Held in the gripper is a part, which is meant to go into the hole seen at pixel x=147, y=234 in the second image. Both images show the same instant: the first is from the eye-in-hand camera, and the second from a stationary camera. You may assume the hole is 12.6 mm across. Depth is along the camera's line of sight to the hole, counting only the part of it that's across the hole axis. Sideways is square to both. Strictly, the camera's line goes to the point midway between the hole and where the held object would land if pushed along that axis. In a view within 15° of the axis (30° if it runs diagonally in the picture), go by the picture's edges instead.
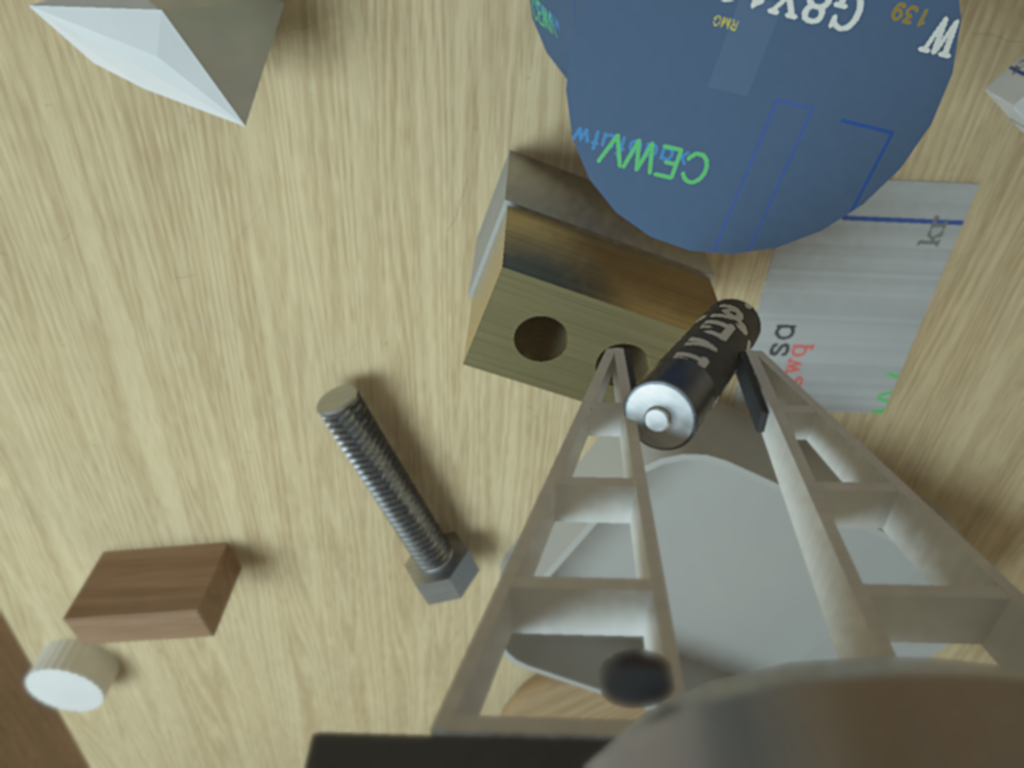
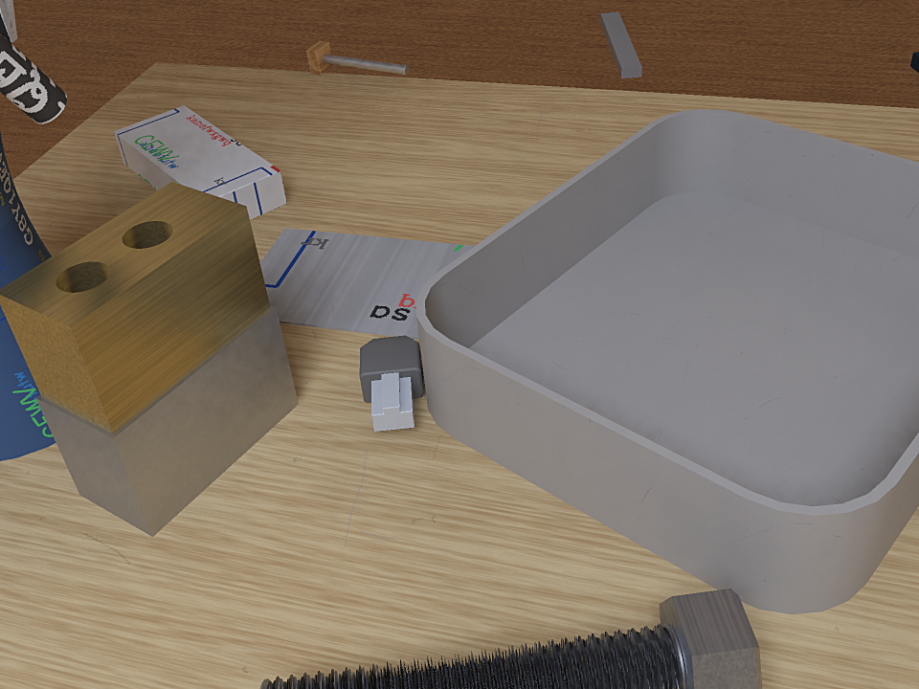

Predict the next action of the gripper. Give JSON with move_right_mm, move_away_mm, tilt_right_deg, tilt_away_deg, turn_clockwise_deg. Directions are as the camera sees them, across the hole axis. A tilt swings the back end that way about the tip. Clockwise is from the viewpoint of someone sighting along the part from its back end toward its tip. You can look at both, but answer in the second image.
{"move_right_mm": 12.4, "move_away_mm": -29.1, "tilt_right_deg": 25, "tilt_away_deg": 15, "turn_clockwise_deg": 0}
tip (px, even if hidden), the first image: (732, 325)
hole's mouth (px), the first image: (622, 365)
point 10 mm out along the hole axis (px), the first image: (626, 391)
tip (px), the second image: (50, 107)
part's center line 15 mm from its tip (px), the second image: (7, 69)
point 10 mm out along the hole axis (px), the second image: (136, 200)
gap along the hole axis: 25.6 mm
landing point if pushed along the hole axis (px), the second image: (82, 195)
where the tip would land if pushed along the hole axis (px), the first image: (707, 261)

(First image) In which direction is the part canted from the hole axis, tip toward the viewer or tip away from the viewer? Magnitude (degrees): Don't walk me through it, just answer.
away, 21°

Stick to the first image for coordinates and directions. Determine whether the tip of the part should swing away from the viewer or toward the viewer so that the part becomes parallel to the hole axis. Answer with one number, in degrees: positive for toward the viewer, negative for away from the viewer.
21

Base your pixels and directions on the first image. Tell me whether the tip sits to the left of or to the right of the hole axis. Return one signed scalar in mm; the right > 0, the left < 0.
23.6

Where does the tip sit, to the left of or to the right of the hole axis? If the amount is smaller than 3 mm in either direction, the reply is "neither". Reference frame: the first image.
right
